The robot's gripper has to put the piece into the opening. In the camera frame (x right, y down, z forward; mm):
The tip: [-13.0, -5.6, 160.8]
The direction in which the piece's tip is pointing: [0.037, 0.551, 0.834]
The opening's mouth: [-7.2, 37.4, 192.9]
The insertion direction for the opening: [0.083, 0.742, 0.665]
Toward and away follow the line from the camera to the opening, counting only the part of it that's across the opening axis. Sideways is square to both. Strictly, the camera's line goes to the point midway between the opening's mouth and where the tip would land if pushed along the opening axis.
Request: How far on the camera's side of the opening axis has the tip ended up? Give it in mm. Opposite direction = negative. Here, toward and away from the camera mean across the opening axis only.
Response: -4.9
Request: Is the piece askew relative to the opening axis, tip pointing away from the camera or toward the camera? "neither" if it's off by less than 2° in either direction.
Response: Away
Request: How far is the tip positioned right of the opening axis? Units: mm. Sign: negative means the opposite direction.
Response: -0.5
